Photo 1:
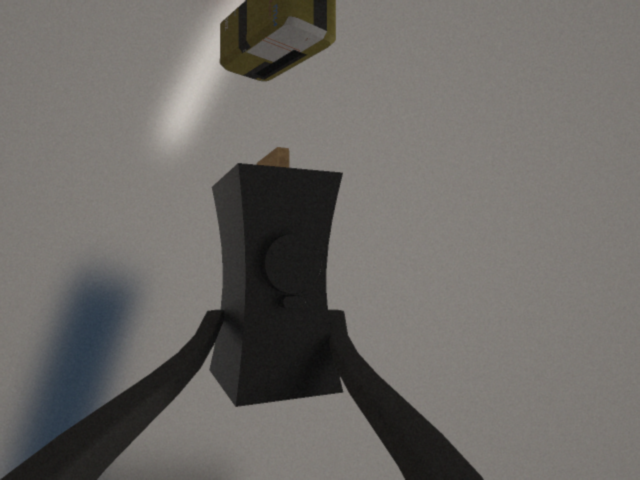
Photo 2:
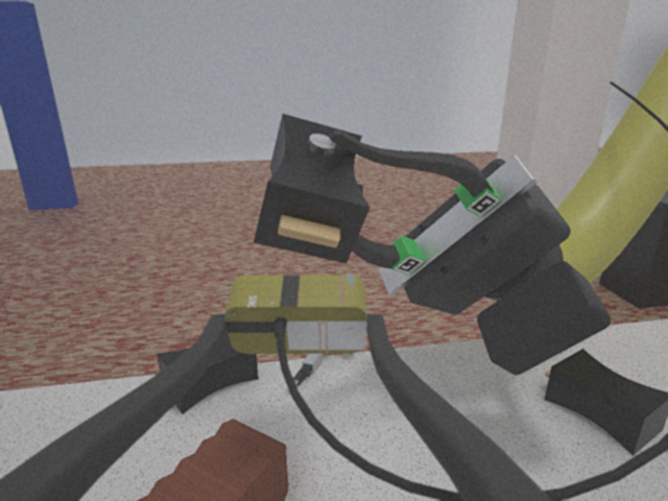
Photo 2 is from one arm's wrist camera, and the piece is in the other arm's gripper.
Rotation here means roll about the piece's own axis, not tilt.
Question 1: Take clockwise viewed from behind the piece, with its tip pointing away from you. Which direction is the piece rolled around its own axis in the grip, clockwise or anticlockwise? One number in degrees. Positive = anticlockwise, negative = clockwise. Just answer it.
-22
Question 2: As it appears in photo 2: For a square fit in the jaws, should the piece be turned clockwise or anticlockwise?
clockwise
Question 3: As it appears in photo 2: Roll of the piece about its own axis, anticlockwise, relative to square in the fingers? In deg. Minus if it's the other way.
22
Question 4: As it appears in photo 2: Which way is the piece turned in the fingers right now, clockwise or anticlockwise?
anticlockwise
